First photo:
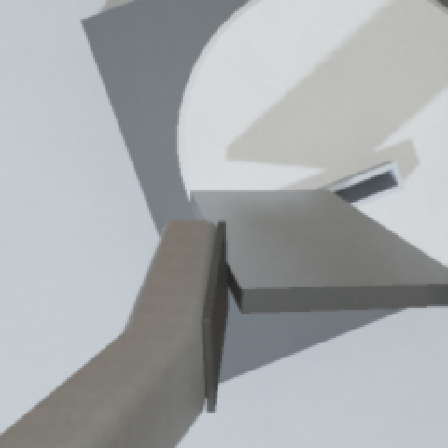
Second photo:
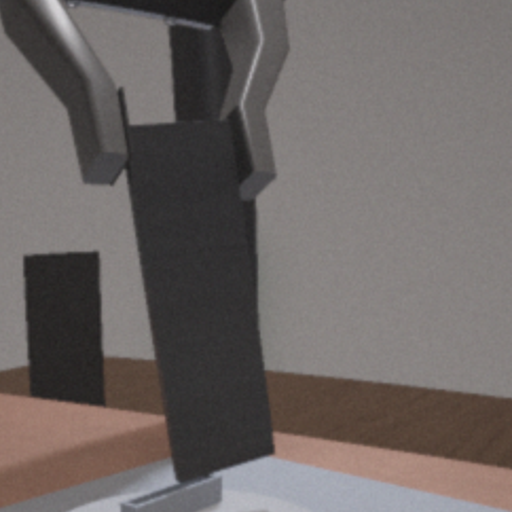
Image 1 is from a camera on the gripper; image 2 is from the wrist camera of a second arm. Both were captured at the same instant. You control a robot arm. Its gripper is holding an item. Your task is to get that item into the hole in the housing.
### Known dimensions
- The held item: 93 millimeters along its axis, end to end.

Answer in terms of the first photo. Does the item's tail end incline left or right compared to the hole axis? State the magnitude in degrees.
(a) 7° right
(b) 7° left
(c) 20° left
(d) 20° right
a
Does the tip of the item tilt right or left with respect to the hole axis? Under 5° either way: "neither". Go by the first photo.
left
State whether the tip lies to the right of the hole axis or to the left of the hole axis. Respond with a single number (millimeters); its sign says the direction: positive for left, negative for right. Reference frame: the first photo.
15.7
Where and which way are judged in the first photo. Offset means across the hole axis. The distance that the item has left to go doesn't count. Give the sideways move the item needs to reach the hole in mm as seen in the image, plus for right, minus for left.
+15.7 mm
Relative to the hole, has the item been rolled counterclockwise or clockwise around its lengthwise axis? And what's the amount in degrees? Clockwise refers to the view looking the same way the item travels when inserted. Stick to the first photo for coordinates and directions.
clockwise, 21°
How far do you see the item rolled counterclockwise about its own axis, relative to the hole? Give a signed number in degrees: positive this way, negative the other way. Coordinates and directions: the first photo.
-21
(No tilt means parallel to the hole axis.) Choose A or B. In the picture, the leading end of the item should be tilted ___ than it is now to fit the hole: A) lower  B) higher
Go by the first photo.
A
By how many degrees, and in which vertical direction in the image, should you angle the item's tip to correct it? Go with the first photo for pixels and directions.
3° down
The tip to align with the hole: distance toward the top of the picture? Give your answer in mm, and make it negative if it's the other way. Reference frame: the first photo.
-1.5
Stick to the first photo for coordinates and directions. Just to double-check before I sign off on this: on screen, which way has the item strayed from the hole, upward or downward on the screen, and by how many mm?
Upward, 1.5 mm
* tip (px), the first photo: (260, 197)
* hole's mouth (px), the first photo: (330, 202)
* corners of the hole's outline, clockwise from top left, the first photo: (261, 219), (392, 168), (398, 185), (267, 236)
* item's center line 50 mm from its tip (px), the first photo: (300, 238)
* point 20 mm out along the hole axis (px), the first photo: (339, 210)
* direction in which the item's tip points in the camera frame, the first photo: [-0.19, 0.02, 0.98]
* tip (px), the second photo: (226, 467)
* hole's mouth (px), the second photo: (173, 488)
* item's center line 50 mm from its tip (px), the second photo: (199, 283)
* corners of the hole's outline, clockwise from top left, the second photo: (125, 502), (205, 473), (216, 476), (136, 505)
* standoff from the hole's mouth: 3.7 mm
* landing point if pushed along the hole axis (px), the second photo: (227, 480)
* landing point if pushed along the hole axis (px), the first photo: (259, 195)
